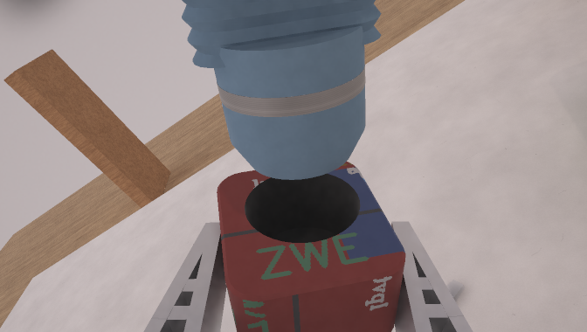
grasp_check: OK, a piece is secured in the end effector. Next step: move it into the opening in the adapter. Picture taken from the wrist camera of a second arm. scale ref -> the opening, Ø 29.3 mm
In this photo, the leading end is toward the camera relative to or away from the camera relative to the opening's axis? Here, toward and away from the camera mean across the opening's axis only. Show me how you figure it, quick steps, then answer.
Leading end at x=300, y=152, opening at x=302, y=203
Gap along the axis ≈ 20.7 mm
Pushed straight in, it lands at x=303, y=227
Its miss has a component of 24.1 px toward the camera
Scale that way ≈ 2.62 px/mm
Offset = 24.1 / 2.62 = 9.2 mm
So: toward
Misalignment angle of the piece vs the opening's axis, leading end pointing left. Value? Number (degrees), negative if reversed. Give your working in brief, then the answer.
Leading end at x=300, y=152
20 mm back along its center line: x=288, y=52
If it were straight, that would be at x=296, y=54
The difference has a component of 7.6 px left
At about 5.66 px/mm, that's 7.6 / 5.66 = 1.3 mm
Its back end leans asin(1.3 / 20) = 4° that way, so its leading end points right
So: -4
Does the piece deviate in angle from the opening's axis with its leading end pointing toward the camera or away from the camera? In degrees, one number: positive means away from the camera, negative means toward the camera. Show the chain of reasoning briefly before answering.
If it were straight, the piece would be seen about 58° from end-on
It's seen about 62° from end-on
Its back end leans 62 - 58 = 4° away from the camera, so its leading end points toward the camera
So: -4
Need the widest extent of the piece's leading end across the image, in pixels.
102
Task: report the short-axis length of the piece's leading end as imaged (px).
49
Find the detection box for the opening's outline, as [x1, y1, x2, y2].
[244, 170, 359, 242]
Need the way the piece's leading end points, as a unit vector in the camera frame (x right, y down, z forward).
[0.09, 0.80, 0.59]
